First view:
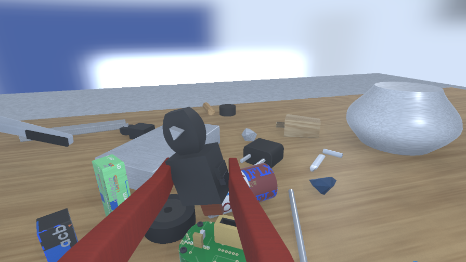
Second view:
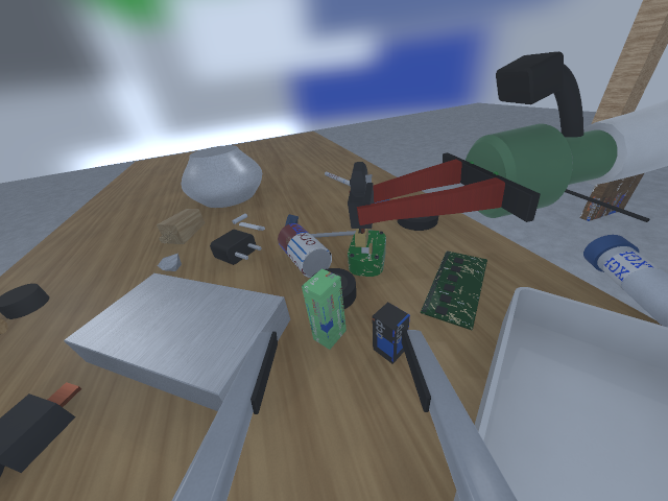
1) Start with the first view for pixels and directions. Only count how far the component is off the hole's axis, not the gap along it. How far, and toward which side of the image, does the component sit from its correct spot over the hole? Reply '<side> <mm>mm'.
left 10.7mm
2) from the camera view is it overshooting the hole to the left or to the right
to the left
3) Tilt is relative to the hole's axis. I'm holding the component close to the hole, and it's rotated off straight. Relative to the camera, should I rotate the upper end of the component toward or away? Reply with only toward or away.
toward
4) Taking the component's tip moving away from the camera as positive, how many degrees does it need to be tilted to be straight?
6°
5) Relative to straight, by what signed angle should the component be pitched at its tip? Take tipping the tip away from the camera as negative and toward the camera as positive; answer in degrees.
-6°
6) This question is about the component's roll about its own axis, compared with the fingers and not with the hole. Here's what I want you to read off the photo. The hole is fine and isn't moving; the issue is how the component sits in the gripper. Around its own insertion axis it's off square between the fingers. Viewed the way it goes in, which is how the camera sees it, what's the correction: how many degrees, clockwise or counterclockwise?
20 degrees counterclockwise
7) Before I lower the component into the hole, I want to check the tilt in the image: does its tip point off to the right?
Yes
